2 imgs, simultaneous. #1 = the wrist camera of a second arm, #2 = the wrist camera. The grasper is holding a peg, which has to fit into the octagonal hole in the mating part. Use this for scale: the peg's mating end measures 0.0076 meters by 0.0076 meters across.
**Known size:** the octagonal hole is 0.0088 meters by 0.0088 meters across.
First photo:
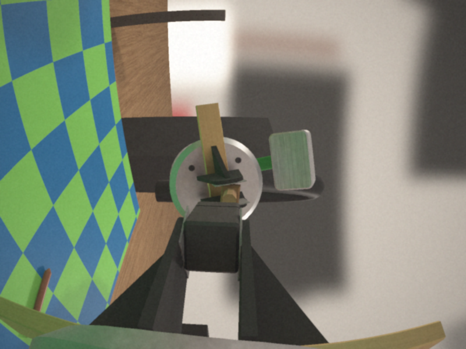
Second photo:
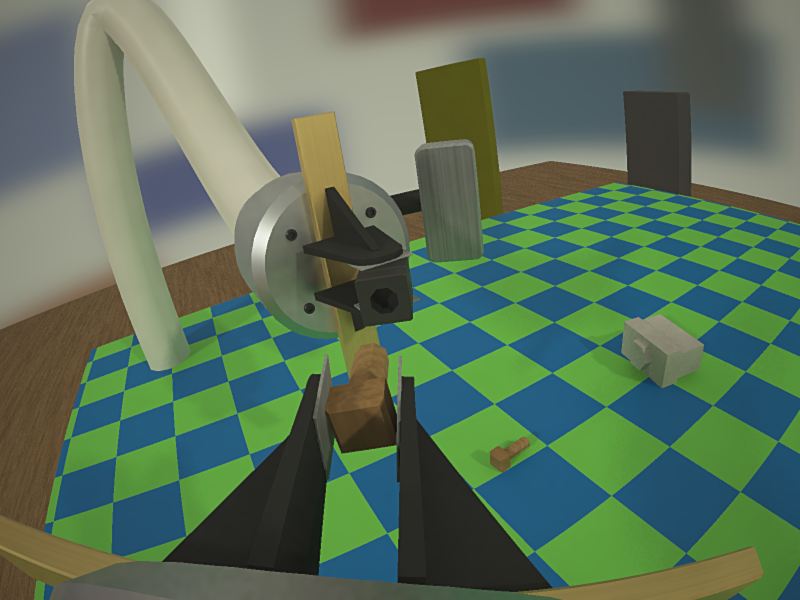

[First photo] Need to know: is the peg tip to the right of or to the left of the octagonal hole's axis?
Right
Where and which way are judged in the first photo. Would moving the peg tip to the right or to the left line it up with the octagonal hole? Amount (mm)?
Left, 2.9 mm
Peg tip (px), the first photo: [229, 200]
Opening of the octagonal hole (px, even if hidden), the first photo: [218, 222]
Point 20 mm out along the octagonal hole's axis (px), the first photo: [221, 209]
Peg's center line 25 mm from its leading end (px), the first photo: [230, 192]
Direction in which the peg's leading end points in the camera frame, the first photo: [-0.02, 0.11, -0.99]
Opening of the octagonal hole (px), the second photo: [384, 301]
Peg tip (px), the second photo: [371, 357]
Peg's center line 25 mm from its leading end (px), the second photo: [362, 422]
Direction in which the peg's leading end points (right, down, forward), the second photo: [0.02, -0.38, 0.92]
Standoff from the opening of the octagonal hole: 42.0 mm
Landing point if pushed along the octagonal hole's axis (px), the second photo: [381, 292]
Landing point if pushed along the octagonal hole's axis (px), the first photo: [225, 223]
